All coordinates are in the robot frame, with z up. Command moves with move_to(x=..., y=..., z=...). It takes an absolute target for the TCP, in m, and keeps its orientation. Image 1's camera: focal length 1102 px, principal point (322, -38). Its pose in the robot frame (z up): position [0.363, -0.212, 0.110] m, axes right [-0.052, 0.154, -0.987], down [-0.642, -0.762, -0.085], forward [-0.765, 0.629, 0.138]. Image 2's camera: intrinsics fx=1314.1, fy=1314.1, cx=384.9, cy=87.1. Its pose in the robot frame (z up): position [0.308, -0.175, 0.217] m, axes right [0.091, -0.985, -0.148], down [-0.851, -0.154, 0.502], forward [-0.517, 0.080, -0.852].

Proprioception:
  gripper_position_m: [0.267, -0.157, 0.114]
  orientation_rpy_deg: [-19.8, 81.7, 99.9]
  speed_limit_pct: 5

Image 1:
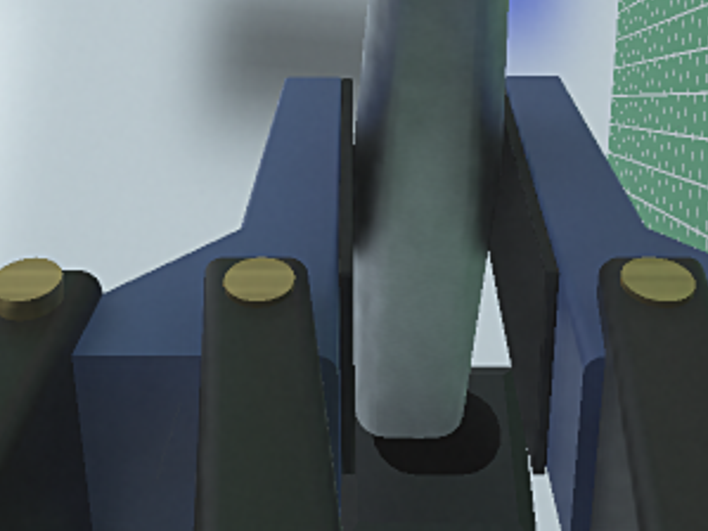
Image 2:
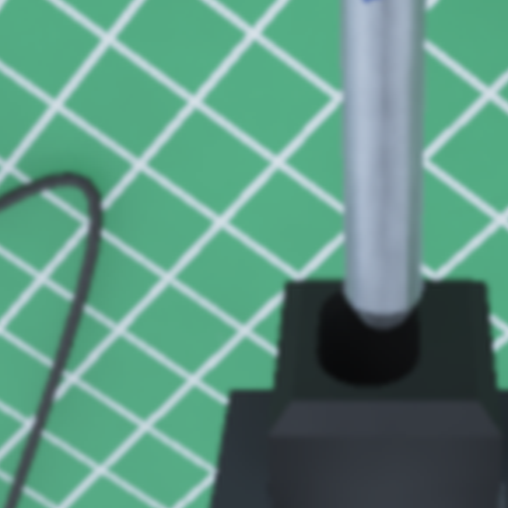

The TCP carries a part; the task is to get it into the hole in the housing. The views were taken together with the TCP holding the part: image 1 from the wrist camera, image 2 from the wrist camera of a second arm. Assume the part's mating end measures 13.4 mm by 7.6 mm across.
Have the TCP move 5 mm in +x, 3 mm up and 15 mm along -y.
move_to(x=0.272, y=-0.172, z=0.117)

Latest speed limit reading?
5%
